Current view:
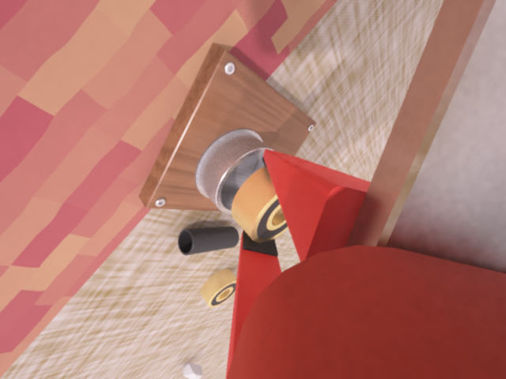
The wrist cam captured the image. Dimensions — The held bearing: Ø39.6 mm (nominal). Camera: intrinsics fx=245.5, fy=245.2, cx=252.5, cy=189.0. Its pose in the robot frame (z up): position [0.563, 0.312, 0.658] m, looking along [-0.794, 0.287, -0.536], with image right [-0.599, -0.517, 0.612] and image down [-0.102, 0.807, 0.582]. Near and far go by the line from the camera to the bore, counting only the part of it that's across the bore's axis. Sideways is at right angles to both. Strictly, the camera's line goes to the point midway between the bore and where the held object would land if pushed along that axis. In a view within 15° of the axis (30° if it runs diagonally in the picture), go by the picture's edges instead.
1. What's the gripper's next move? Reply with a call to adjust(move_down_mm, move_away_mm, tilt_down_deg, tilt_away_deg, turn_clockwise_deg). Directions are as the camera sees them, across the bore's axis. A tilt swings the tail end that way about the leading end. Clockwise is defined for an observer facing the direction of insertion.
adjust(-0.1, 2.5, 0, 0, 0)
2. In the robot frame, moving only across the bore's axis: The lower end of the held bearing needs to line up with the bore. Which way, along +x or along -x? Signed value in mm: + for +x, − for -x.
-2
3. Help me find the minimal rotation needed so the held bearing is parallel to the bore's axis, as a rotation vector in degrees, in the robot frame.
[0, 0, 0]
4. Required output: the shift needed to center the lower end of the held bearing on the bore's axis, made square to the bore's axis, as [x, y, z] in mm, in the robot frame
[-2.4, 0.7, 0.0]
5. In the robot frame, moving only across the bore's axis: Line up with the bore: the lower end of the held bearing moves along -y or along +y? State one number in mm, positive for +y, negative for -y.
+1
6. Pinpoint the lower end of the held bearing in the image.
[261, 194]
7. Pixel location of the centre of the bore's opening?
[250, 183]
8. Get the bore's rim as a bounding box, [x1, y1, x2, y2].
[220, 153, 276, 210]
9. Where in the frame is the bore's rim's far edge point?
[262, 195]
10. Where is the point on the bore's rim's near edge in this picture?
[234, 168]
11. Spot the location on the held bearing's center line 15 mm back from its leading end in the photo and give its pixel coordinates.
[280, 211]
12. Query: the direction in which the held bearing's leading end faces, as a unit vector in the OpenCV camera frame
[-0.61, -0.58, 0.54]
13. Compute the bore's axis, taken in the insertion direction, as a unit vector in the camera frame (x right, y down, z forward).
[-0.61, -0.58, 0.54]
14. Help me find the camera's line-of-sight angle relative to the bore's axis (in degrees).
56°
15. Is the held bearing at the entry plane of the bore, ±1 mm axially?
no
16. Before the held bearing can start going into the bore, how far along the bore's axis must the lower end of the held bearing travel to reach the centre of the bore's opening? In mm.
12 mm
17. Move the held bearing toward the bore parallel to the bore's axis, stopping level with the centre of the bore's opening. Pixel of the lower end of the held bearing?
[248, 182]
